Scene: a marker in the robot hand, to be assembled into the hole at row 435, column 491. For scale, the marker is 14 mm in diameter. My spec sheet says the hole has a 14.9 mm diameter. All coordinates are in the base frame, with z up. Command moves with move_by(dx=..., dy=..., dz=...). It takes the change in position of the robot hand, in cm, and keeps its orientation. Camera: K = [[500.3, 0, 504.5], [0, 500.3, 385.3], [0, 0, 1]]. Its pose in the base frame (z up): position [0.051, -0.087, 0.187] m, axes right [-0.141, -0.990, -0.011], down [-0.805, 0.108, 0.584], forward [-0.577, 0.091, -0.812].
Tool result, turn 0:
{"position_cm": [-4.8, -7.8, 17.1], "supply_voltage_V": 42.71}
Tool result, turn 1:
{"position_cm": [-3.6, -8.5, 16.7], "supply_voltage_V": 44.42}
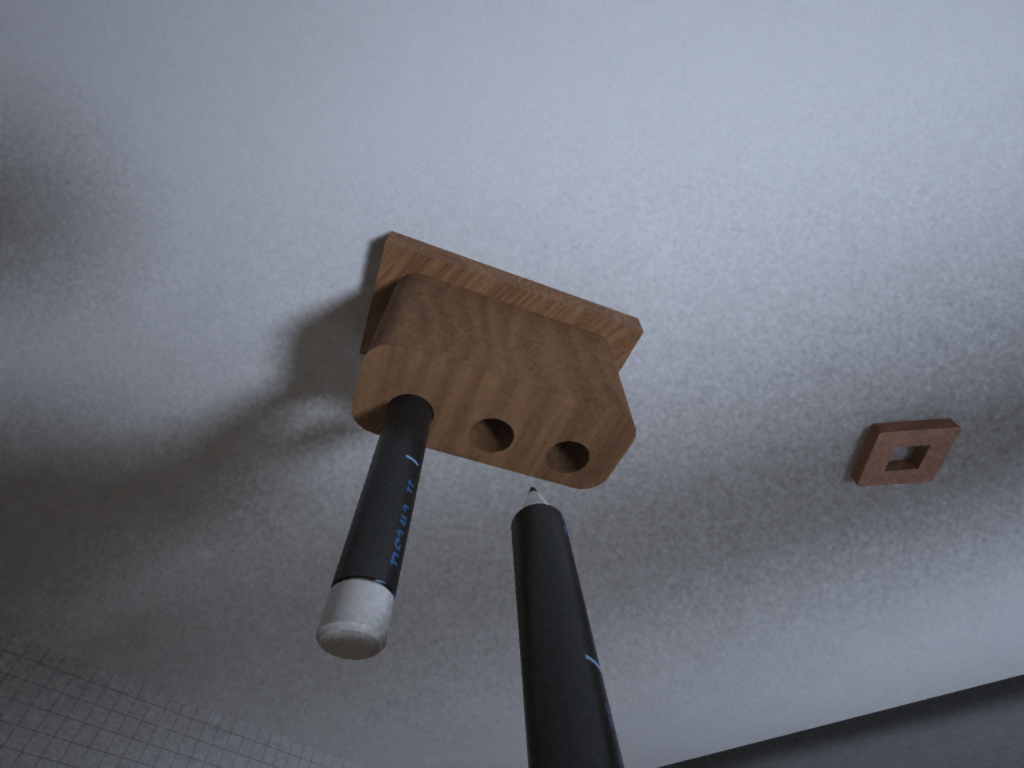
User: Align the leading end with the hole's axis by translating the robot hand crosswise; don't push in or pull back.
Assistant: move_by(dx=0.1, dy=1.3, dz=0.0)
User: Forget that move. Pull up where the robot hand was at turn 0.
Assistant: [-4.8, -7.8, 17.1]
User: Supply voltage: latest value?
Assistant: 44.42 V
